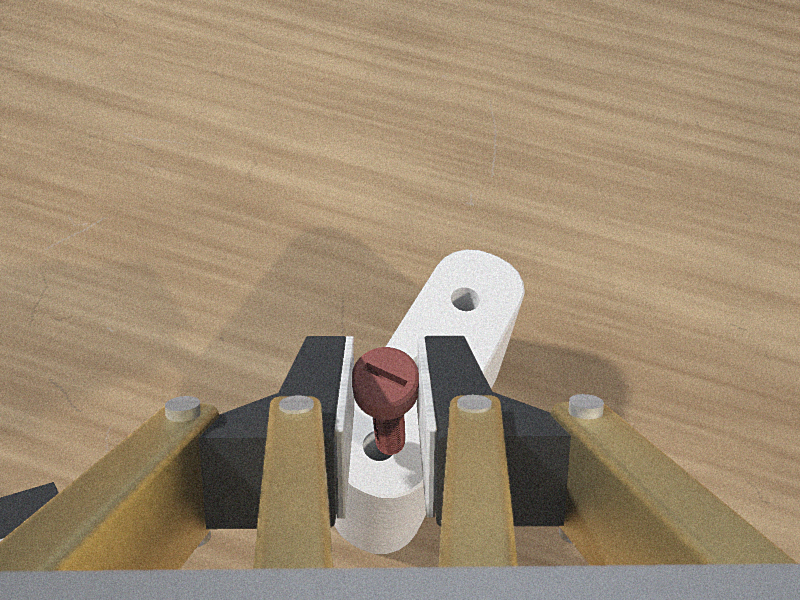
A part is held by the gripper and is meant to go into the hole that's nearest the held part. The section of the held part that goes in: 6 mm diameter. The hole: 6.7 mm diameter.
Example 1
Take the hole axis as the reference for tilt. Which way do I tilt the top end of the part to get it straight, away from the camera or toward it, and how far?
Away from the camera, 3 degrees

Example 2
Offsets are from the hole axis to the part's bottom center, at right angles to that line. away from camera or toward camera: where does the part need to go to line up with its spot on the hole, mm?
away from camera, 0.7 mm

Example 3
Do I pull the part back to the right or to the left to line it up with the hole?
left

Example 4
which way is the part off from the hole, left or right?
right

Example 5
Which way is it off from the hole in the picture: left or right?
Right

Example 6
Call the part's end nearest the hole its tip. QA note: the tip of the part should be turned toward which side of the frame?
Left
